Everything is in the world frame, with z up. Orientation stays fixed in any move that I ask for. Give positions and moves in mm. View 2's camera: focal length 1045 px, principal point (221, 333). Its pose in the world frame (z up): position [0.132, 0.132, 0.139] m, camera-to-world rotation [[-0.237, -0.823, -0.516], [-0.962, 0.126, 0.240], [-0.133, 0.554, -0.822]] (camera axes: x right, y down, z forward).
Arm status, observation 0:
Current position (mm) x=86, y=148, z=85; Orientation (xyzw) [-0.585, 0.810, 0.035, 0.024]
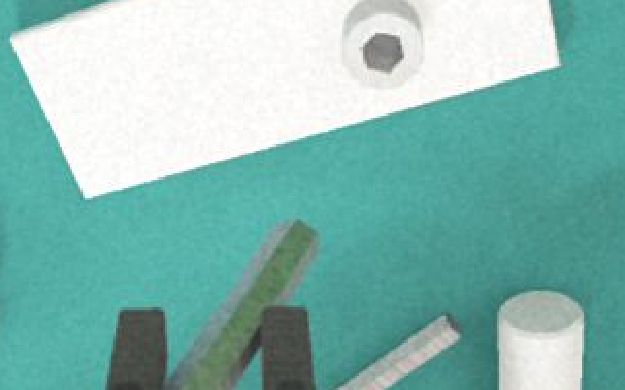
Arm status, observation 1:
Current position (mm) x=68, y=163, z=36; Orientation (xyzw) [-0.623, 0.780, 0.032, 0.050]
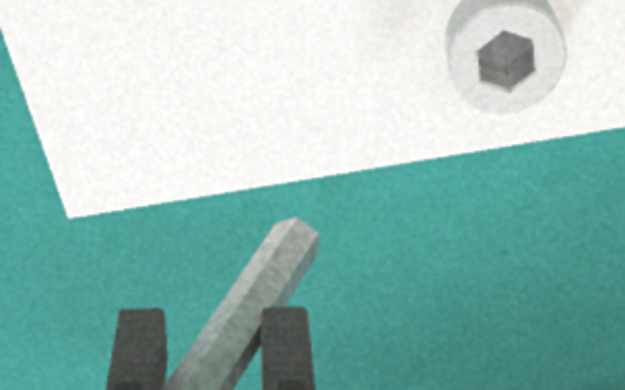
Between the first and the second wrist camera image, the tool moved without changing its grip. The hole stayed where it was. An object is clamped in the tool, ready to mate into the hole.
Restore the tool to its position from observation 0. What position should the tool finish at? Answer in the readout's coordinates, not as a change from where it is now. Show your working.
Now at x=68, y=163, z=36
Move by x=18, y=-15, z=49
x: 68 + 18 = 86
y: 163 - 15 = 148
z: 36 + 49 = 85
Answer: x=86, y=148, z=85
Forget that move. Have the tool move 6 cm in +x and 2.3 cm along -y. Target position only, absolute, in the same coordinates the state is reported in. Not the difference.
x=128, y=140, z=36
